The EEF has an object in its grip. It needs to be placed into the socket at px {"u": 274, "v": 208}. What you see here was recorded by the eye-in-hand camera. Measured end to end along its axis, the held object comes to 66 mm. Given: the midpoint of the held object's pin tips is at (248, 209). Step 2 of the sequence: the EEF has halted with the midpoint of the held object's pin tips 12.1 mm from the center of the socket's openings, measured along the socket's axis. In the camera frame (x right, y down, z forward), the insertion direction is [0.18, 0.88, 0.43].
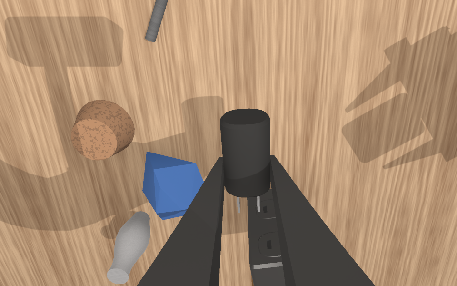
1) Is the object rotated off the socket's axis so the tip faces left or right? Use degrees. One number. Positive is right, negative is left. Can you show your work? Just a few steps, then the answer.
Tip at (248, 209)
50 mm back along its center line: (245, 140)
If it were straight, that would be at (235, 141)
The difference has a component of 10.5 px right
At about 1.72 px/mm, that's 10.5 / 1.72 = 6.1 mm
Its back end leans asin(6.1 / 50) = 7° that way, so its tip points left
Final answer: -7

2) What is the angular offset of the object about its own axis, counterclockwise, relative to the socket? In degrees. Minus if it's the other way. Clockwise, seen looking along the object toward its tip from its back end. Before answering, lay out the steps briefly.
Across its tip, its midline runs from (237, 210) to (259, 209)
Matched to the socket, that would run from (237, 210) to (259, 209)
So it's rolled about 0°
Final answer: 0

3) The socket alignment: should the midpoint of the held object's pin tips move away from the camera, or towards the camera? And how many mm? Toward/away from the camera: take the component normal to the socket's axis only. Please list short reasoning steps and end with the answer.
Tip at (248, 209), socket at (274, 208)
Gap along the axis ≈ 12.1 mm
Pushed straight in, it lands at (251, 224)
Its miss has a component of 12.4 px towards the camera
Scale that way ≈ 0.95 px/mm
Offset = 12.4 / 0.95 = 13.1 mm
Final answer: away, 13.1 mm

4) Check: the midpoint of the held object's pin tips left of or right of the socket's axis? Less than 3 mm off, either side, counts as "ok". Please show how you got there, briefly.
Tip at (248, 209), socket at (274, 208)
Gap along the axis ≈ 12.1 mm
Pushed straight in, it lands at (251, 224)
Its miss has a component of 25.0 px left
Scale that way ≈ 1.47 px/mm
Offset = 25.0 / 1.47 = 17.0 mm
Final answer: left

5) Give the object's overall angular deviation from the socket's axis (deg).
7°
